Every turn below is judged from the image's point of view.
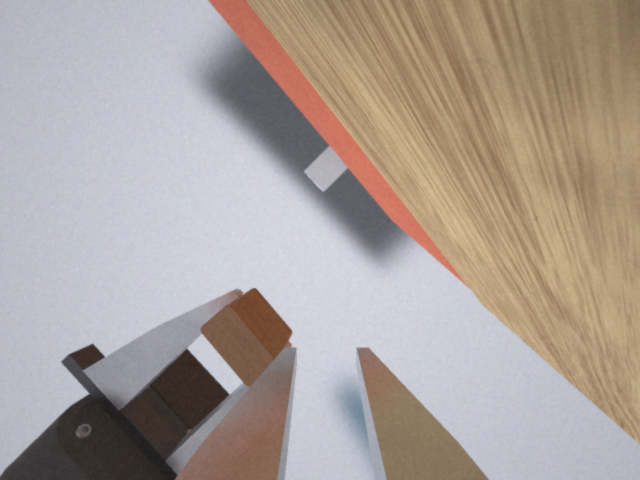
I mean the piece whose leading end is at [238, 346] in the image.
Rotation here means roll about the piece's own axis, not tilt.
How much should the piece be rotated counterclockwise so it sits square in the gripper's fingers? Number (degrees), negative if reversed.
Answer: 3.0
